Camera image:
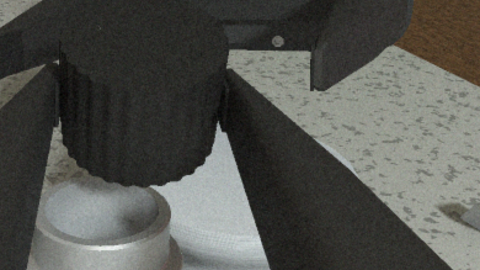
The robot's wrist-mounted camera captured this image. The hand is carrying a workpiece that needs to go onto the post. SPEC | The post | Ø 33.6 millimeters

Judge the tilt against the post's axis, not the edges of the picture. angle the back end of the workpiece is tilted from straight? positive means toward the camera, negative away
+18°
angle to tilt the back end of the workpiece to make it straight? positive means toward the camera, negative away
-18°
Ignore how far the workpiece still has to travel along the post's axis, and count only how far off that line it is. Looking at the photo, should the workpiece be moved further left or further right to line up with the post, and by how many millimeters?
Further left, 8.3 mm
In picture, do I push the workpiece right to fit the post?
No
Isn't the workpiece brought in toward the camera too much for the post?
No
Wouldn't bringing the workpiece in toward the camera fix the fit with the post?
Yes
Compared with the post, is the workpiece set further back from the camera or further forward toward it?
Further back
